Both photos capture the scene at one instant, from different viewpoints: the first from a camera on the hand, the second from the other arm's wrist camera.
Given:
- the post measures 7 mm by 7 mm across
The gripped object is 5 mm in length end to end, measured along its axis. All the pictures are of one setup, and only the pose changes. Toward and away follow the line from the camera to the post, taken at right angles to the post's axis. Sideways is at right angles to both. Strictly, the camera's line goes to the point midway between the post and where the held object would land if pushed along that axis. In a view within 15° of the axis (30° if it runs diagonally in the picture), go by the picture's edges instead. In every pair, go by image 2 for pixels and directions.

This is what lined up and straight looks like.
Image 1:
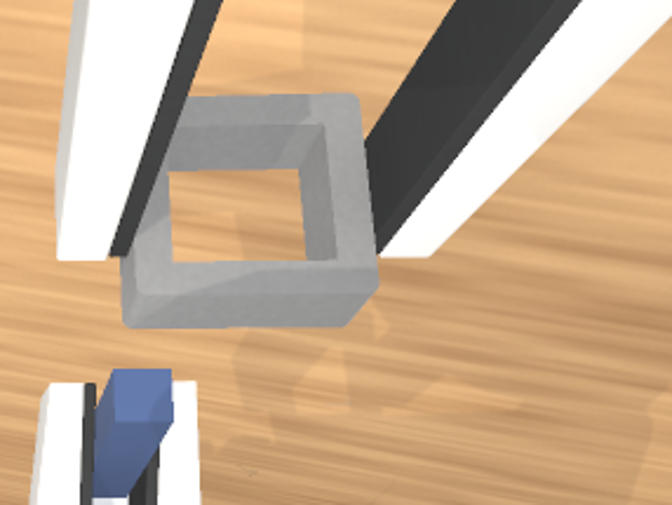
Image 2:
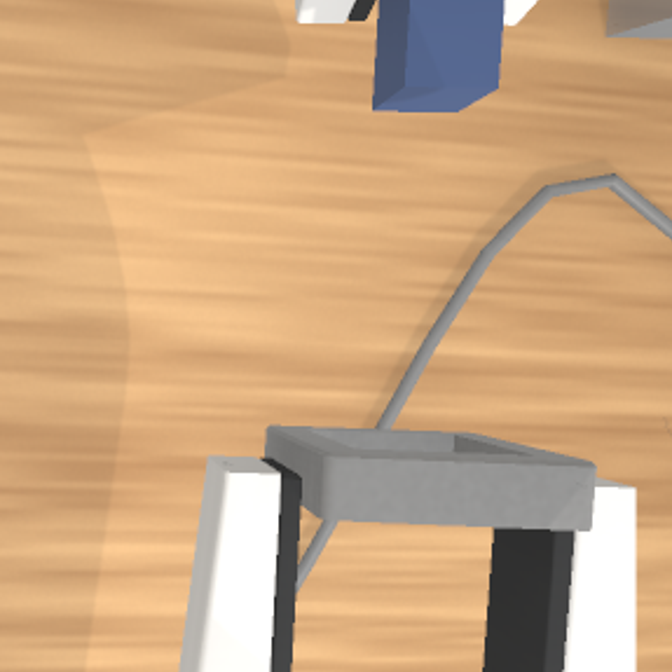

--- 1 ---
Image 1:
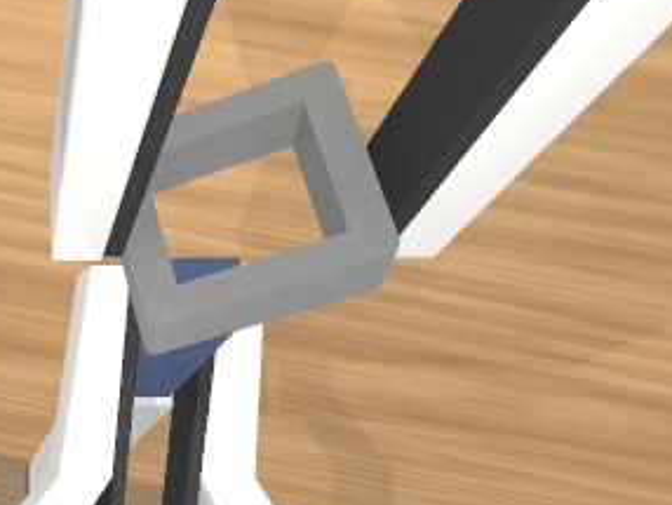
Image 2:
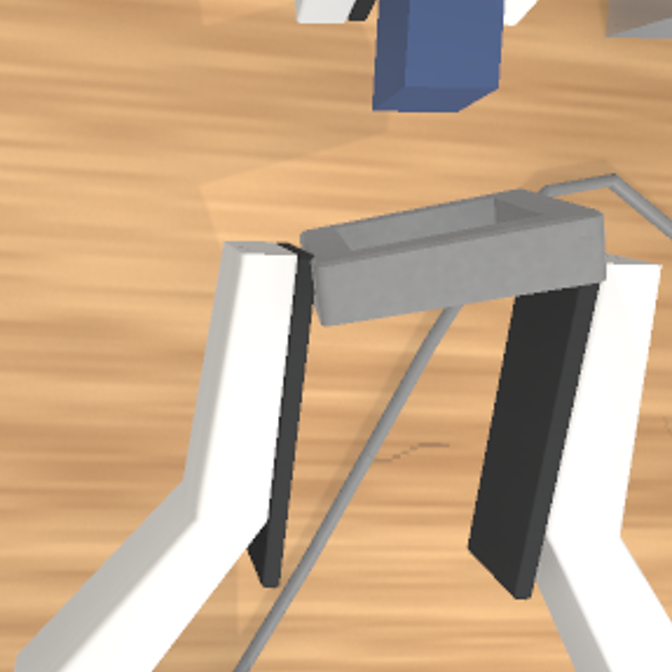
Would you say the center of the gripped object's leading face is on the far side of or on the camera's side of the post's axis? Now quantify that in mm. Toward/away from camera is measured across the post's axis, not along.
1.4 mm to the far side

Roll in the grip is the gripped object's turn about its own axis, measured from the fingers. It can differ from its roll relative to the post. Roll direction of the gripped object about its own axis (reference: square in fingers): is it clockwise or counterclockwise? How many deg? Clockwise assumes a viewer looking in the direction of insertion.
11° counterclockwise

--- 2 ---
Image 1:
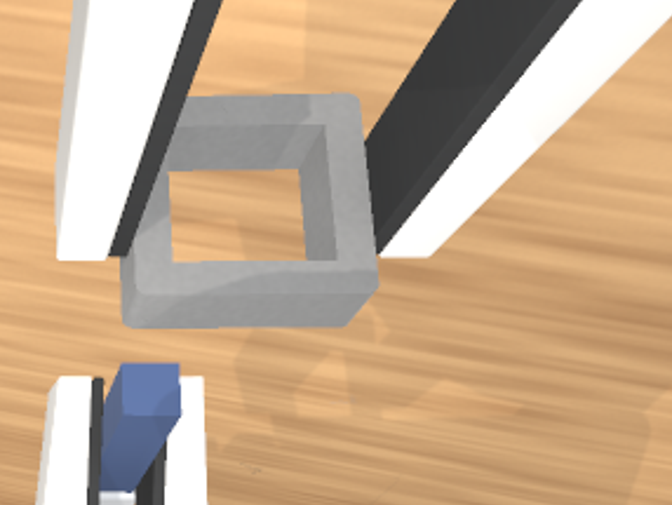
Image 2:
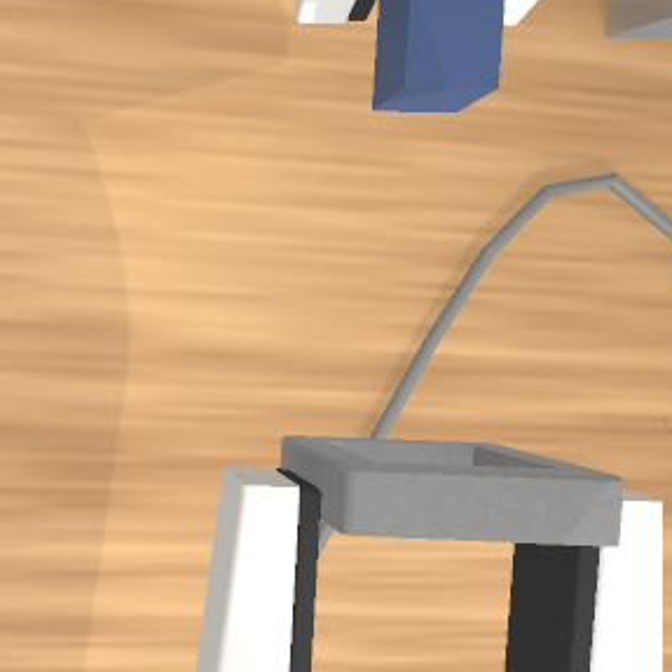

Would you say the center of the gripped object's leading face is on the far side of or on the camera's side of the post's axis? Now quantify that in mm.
0.7 mm to the camera's side

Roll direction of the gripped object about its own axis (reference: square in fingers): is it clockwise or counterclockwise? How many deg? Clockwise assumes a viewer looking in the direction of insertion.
0°
